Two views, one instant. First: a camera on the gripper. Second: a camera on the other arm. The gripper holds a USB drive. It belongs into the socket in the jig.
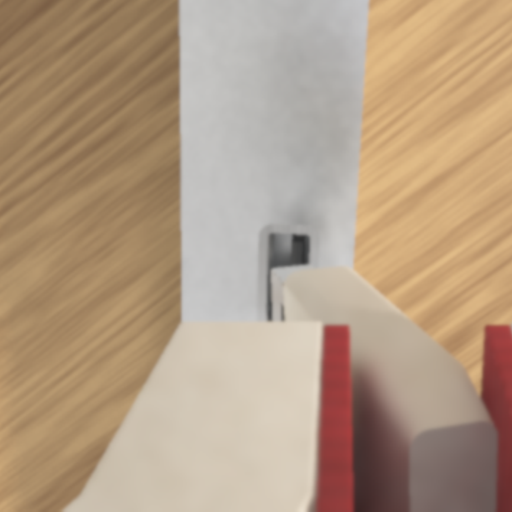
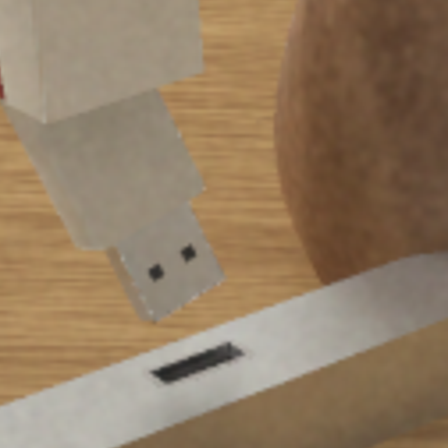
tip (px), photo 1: (293, 320)
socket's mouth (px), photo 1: (287, 282)
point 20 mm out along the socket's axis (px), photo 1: (275, 375)
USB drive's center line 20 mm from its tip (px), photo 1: (345, 390)
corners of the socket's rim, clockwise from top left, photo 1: (268, 232), (310, 234), (306, 329), (265, 327)
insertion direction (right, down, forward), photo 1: [0.00, -0.32, 0.95]
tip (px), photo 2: (183, 300)
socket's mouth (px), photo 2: (198, 363)
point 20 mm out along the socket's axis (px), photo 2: (176, 228)
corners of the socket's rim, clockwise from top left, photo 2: (148, 372), (228, 342), (247, 354), (166, 385)
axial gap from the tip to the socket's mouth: 9 mm
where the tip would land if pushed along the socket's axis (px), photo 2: (193, 360)
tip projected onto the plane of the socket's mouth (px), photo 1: (297, 281)

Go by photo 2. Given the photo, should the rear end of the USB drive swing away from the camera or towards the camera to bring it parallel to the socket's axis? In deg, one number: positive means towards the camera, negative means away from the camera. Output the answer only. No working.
10

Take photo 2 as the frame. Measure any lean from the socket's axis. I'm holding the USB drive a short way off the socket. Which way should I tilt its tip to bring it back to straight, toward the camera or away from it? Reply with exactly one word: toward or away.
away

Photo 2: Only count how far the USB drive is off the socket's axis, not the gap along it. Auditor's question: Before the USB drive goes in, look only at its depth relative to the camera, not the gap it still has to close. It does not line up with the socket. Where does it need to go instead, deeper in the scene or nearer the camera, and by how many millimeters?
Nearer the camera, 1 mm

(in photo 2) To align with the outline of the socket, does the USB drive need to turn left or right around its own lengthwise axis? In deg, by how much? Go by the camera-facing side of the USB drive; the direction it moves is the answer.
3° left

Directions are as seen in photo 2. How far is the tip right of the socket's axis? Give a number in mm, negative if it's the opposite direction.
-1

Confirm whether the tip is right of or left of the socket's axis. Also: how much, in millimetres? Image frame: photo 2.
1 mm left
